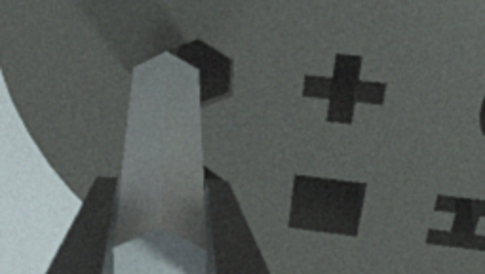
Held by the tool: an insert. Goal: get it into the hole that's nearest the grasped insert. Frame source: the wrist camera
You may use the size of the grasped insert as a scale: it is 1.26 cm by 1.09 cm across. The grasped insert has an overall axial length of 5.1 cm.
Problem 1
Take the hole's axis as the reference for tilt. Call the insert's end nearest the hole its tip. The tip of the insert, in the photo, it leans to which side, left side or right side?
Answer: left
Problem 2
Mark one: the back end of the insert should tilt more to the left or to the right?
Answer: left
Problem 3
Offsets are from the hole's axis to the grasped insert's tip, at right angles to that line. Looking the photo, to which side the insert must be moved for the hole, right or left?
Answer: Right
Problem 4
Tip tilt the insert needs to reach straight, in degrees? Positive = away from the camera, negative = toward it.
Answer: -10°
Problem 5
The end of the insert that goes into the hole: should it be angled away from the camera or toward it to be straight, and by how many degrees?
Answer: Toward the camera, 10°
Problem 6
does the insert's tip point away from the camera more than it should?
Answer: yes
